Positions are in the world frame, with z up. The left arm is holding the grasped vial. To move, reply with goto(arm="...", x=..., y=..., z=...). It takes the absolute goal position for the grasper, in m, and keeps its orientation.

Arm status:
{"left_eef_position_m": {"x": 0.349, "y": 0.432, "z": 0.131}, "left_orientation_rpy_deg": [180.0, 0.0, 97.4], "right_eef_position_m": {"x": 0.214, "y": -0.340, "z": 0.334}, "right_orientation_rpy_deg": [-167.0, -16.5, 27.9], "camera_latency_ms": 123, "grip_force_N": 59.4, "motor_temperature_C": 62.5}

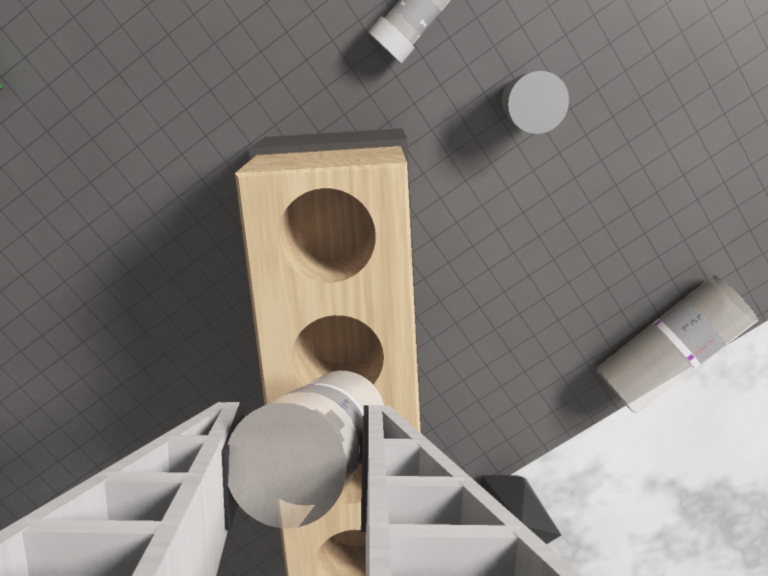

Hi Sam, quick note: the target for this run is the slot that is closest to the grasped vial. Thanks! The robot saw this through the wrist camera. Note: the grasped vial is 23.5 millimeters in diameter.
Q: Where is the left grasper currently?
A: {"x": 0.349, "y": 0.432, "z": 0.131}
